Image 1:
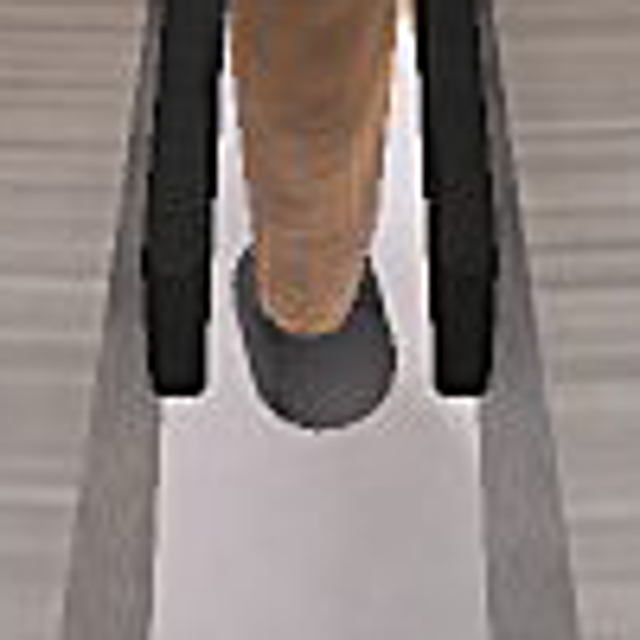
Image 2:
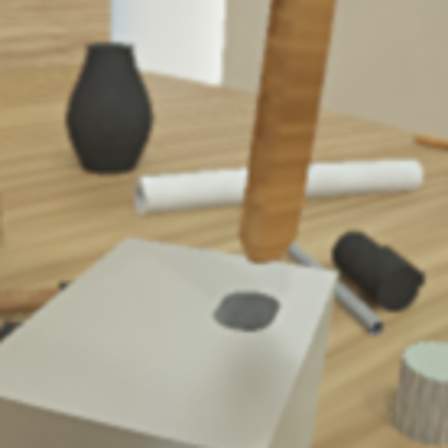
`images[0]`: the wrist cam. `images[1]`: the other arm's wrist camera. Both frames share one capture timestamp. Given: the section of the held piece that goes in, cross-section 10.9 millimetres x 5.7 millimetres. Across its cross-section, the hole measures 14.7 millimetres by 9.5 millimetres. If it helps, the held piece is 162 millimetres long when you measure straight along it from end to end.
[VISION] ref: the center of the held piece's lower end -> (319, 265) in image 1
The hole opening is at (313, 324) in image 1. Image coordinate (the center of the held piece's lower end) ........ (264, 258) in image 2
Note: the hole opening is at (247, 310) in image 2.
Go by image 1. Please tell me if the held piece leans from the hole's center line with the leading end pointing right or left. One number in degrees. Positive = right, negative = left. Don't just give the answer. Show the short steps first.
Leading end at (319, 265)
50 mm back along its center line: (318, 37)
If it were straight, that would be at (246, 64)
The difference has a component of 71.8 px right
At about 23.14 px/mm, that's 71.8 / 23.14 = 3.1 mm
Its upper end leans asin(3.1 / 50) = 4° that way, so its leading end points left
Answer: -4
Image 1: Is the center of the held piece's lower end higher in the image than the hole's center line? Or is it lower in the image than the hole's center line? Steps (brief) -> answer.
Leading end at (319, 265), hole at (313, 324)
Gap along the axis ≈ 8.2 mm
Pushed straight in, it lands at (327, 287)
Its miss has a component of 37.0 px toward the top of the picture
Scale that way ≈ 14.44 px/mm
Offset = 37.0 / 14.44 = 2.6 mm
Answer: higher
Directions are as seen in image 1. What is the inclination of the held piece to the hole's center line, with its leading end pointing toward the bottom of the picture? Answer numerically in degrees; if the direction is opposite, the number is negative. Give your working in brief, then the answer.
Leading end at (319, 265)
50 mm back along its center line: (318, 37)
If it were straight, that would be at (246, 64)
The difference has a component of 27.0 px toward the top of the picture
At about 21.61 px/mm, that's 27.0 / 21.61 = 1.2 mm
Its upper end leans asin(1.2 / 50) = 1° that way, so its leading end points toward the bottom of the picture
Answer: +1
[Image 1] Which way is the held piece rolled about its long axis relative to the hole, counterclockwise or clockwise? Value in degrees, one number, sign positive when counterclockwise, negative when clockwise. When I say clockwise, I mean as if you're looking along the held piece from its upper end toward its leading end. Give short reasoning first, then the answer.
Across its leading end, its midline runs from (292, 258) to (345, 273)
Matched to the hole, that would run from (292, 271) to (346, 259)
So it's rolled about 30° clockwise
Answer: -30
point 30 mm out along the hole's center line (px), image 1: (277, 241)
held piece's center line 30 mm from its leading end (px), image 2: (294, 66)
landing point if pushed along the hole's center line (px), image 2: (259, 305)
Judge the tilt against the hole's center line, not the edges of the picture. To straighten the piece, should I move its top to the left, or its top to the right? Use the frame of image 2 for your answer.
Top to the left
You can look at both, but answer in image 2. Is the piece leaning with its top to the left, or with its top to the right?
Top to the right
